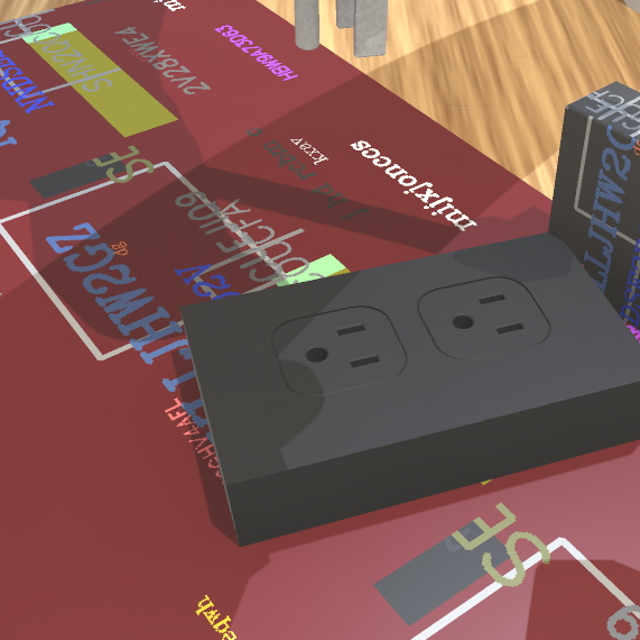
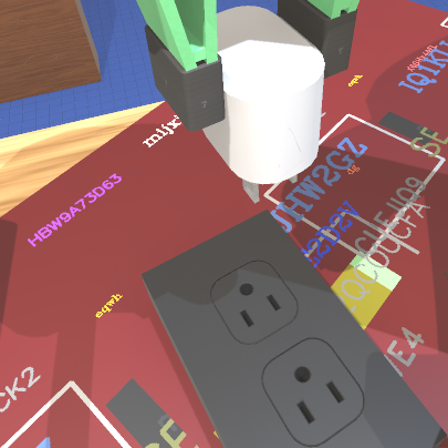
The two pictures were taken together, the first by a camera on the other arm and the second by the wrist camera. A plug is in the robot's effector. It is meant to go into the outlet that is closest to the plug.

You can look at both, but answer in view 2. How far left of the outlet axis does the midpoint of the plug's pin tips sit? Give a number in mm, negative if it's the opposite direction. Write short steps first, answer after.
Leading end at (260, 173), outlet at (253, 299)
Gap along the axis ≈ 79.3 mm
Pushed straight in, it lands at (268, 303)
Its miss has a component of 14.3 px right
Scale that way ≈ 2.45 px/mm
Offset = 14.3 / 2.45 = 5.8 mm
Answer: -5.8
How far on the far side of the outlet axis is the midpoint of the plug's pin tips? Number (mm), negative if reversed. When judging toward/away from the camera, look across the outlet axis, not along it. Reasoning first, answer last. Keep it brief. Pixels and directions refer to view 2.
View 2: leading end at (260, 173), outlet at (253, 299)
View 1: leading end at (336, 43), outlet at (338, 348)
Let g be the gap along the axis, d the offset away from view 2's camera, and s the offset to the right in view 2
s ≈ 5.9 mm
In view 2 it looks 34.9 mm out along the axis: 0.47 g + 0.88 d - 0.03 s = 34.9
In view 1 it looks 61.4 mm out along the axis: 0.73 g + 0.17 d + 0.66 s = 61.4
Solving: g = 79.4 mm, d = -2.5 mm
Answer: -2.5
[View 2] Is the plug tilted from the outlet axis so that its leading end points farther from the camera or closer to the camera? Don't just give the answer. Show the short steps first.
Leading end at (260, 173)
30 mm back along its center line: (256, 98)
If it were straight, that would be at (256, 94)
The difference has a component of 3.9 px closer to the camera
At about 2.56 px/mm, that's 3.9 / 2.56 = 1.5 mm
Its upper end leans asin(1.5 / 30) = 3° that way, so its leading end points farther from the camera
Answer: farther
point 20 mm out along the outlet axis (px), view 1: (334, 288)
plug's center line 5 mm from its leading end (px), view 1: (336, 18)
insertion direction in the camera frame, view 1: [-0.02, 0.69, 0.73]
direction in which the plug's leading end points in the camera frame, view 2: [0.06, 0.66, 0.75]
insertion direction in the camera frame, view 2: [0.06, 0.70, 0.71]
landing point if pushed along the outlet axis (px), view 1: (351, 334)
